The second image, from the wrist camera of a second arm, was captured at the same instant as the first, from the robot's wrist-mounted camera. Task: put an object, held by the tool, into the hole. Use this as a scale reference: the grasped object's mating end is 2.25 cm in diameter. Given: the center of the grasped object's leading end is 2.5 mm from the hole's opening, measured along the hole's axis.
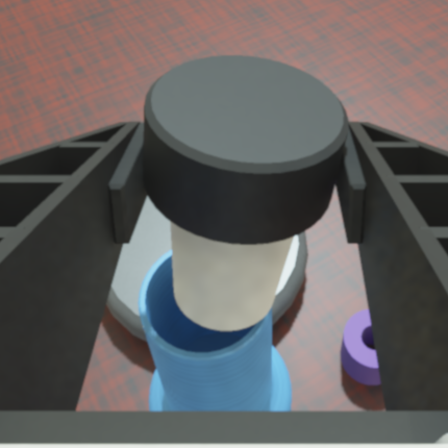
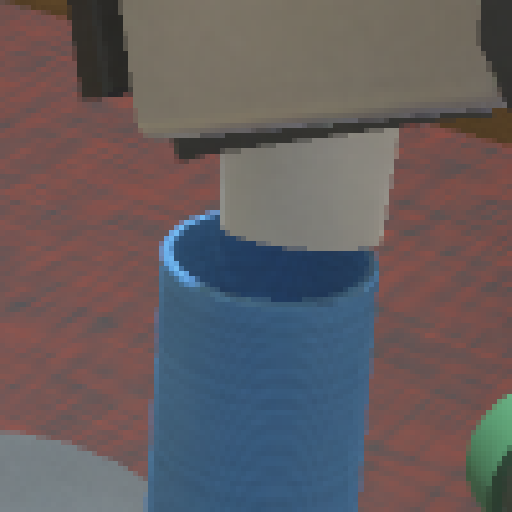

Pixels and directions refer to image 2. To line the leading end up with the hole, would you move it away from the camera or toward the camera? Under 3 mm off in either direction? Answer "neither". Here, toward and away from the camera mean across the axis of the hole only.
neither

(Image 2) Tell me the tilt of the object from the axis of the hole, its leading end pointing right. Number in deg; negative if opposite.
0

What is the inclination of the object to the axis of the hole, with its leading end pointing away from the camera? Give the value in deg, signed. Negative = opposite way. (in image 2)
-14

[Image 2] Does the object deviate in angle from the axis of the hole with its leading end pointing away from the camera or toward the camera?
Toward

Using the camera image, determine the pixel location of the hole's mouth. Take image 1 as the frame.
[205, 294]

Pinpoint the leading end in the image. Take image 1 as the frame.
[224, 288]

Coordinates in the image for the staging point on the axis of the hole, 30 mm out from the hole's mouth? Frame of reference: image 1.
[191, 203]

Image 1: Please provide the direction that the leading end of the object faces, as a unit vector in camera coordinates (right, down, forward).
[-0.13, 0.80, 0.58]

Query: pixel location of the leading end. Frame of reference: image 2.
[300, 231]

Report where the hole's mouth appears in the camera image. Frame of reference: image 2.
[269, 254]

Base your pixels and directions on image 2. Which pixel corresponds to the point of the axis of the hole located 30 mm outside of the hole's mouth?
[286, 21]

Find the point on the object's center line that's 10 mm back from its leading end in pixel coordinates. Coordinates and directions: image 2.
[307, 149]

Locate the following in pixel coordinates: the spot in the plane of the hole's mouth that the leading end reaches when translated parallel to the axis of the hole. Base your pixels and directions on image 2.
[299, 250]

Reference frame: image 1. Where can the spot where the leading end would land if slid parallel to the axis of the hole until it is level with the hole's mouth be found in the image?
[225, 295]

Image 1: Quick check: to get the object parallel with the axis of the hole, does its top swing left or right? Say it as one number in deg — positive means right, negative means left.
-9

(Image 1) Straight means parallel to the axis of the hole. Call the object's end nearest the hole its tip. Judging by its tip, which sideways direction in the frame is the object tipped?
Left
